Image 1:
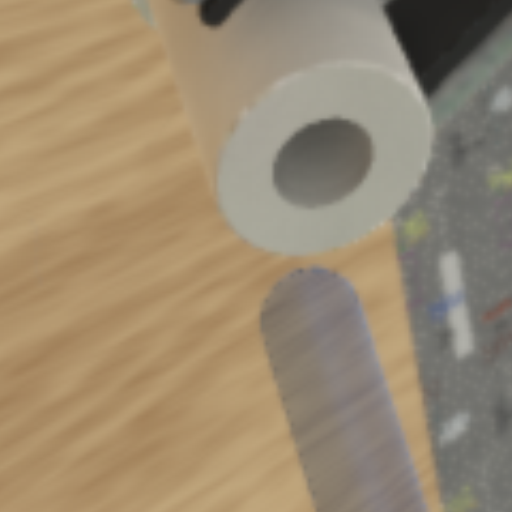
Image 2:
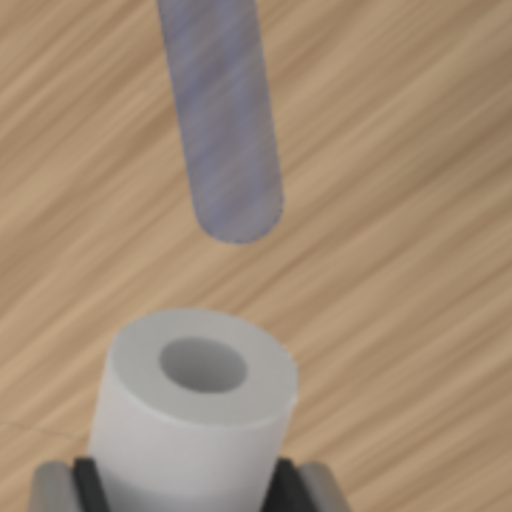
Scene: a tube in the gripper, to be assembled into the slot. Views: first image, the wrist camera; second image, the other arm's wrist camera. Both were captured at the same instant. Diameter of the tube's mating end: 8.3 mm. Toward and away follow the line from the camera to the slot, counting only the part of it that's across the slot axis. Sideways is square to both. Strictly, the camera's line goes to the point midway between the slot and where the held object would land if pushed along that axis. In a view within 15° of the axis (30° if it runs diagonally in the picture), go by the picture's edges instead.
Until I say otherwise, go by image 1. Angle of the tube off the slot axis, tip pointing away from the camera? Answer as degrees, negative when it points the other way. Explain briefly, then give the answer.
If it were straight, the tube would be seen about 38° from end-on
It's seen about 58° from end-on
Its rear end leans 58 - 38 = 20° away from the camera, so its tip points towards the camera
=> -20
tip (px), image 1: [297, 278]
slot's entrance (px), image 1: [322, 164]
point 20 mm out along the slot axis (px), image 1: [376, 297]
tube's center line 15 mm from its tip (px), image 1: [344, 427]
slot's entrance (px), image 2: [203, 364]
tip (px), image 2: [244, 238]
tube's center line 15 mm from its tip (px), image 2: [222, 102]
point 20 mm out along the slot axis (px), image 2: [244, 210]
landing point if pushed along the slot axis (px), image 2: [217, 335]
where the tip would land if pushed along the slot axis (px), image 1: [266, 192]
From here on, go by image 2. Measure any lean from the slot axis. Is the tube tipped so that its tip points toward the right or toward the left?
Its tip points toward the right.
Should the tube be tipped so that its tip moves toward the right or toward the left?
Its tip should move toward the left.
